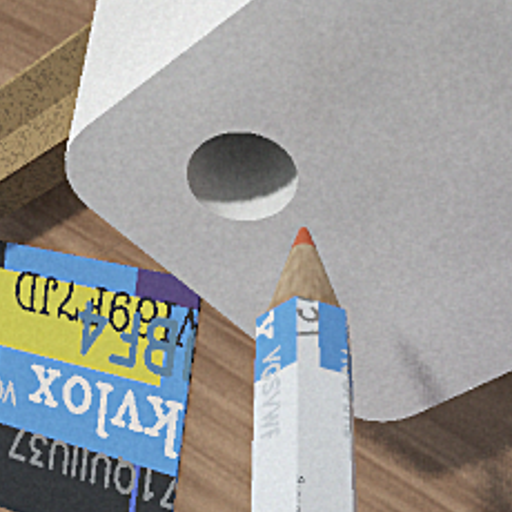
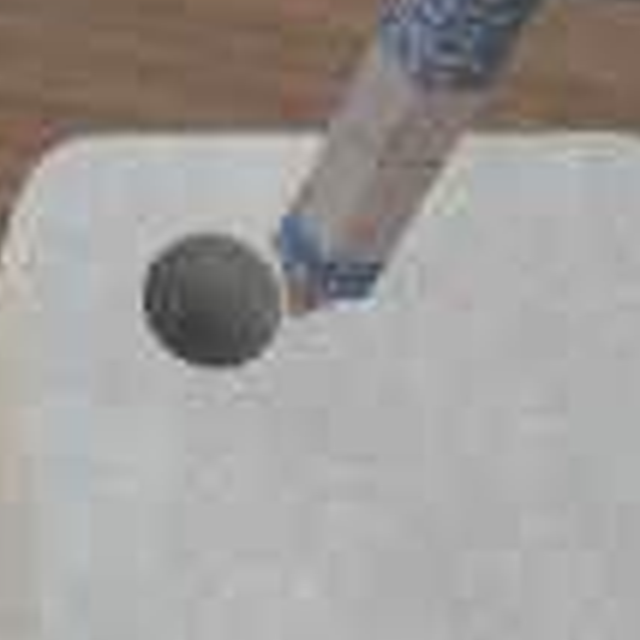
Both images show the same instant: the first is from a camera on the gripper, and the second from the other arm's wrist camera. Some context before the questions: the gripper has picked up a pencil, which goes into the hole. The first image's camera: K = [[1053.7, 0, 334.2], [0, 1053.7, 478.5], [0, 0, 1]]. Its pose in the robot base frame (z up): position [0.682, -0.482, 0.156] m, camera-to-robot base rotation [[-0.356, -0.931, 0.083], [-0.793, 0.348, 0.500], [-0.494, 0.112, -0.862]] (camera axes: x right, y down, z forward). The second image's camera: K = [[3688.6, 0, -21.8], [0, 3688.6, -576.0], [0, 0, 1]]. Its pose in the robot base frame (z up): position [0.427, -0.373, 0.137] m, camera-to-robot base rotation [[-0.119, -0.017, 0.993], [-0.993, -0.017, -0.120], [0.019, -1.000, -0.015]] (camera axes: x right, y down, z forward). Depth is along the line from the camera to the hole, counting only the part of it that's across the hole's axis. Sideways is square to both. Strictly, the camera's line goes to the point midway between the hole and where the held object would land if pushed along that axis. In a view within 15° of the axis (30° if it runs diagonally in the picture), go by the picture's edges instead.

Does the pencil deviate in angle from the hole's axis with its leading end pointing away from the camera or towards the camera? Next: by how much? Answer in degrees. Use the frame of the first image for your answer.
0°
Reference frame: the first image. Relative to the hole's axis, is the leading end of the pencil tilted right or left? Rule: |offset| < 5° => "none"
none
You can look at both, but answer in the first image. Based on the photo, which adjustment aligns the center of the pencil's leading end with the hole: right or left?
left
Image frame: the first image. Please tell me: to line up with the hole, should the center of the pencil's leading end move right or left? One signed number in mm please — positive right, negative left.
-6.5
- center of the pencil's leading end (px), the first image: (303, 230)
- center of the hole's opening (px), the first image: (242, 178)
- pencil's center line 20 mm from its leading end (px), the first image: (304, 383)
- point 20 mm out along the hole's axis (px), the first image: (234, 319)
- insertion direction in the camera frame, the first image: [-0.01, -0.83, 0.56]
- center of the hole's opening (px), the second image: (212, 300)
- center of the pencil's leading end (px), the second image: (296, 311)
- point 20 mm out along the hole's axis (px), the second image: (254, 207)
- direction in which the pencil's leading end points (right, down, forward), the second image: [-0.12, 0.56, 0.82]
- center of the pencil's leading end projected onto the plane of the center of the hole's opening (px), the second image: (278, 346)
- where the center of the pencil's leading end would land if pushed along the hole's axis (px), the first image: (304, 178)
